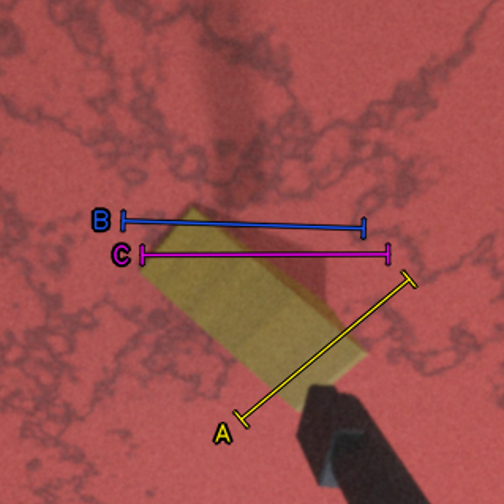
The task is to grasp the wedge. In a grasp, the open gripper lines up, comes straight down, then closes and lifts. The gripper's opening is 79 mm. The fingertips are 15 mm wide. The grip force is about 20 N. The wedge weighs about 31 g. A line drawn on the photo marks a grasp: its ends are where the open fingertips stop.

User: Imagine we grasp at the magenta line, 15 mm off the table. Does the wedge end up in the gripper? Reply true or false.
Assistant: false
